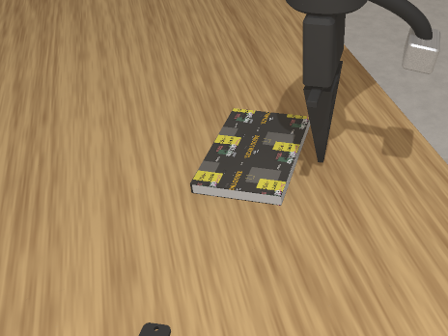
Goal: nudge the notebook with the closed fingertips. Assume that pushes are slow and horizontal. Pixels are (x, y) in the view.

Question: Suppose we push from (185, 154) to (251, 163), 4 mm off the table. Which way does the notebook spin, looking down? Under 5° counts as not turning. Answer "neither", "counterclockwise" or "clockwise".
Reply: counterclockwise

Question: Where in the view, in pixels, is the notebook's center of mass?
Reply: (254, 152)

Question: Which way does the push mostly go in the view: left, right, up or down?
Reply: right
